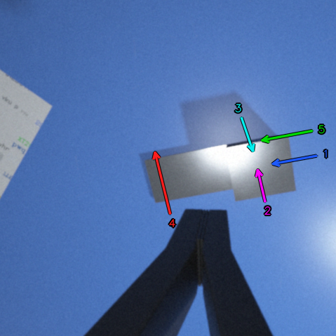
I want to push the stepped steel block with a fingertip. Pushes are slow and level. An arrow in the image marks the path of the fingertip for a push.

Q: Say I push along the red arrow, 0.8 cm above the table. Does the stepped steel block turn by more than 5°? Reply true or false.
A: true
